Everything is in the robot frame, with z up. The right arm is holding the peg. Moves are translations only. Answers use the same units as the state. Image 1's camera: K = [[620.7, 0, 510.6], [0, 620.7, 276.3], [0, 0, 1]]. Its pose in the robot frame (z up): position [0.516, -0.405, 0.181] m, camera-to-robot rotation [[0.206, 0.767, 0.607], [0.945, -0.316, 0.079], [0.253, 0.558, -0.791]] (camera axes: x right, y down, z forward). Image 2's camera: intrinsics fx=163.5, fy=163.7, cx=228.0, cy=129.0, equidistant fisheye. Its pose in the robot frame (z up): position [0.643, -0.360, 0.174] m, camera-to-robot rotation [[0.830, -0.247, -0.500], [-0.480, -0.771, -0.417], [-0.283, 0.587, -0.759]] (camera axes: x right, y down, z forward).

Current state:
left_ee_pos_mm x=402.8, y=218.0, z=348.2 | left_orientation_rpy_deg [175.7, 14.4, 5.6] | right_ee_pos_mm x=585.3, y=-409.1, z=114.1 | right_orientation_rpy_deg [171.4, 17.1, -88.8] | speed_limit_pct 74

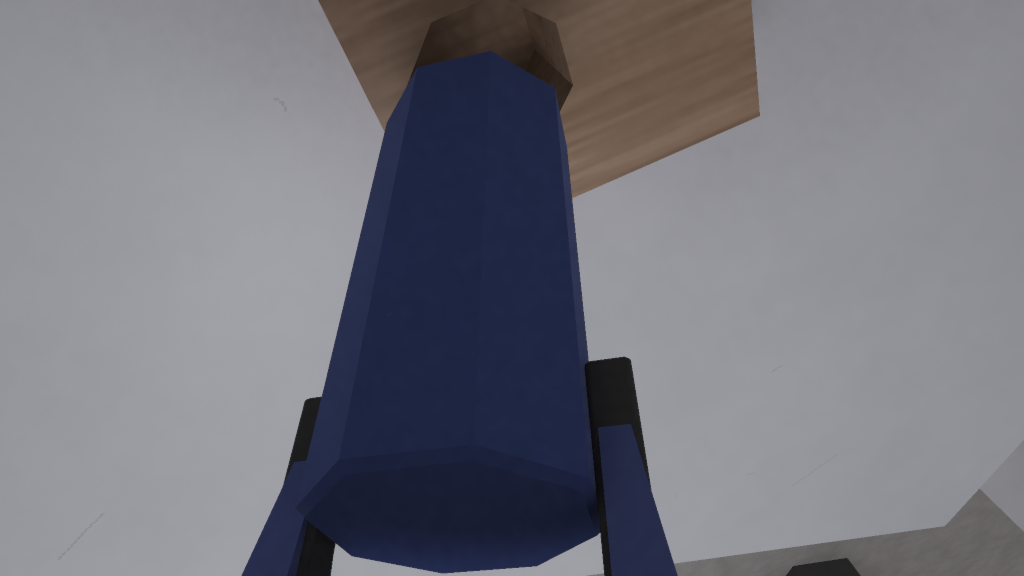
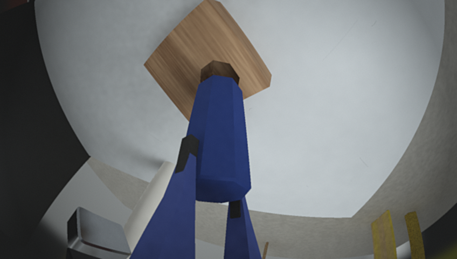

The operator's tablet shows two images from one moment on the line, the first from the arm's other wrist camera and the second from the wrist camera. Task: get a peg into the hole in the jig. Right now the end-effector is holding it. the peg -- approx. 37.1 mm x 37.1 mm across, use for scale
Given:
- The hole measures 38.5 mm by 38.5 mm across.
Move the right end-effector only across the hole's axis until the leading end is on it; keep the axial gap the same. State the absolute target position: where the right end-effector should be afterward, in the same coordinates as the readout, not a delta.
x=582.8, y=-401.2, z=114.1
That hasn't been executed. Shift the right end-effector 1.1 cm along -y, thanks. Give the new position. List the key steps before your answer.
Now at x=585.3, y=-409.1, z=114.1
Move by x=0.0, y=-11.0, z=0.0
x: 585.3 + 0.0 = 585.3
y: -409.1 - 11.0 = -420.1
z: 114.1 + 0.0 = 114.1
=> x=585.3, y=-420.1, z=114.1
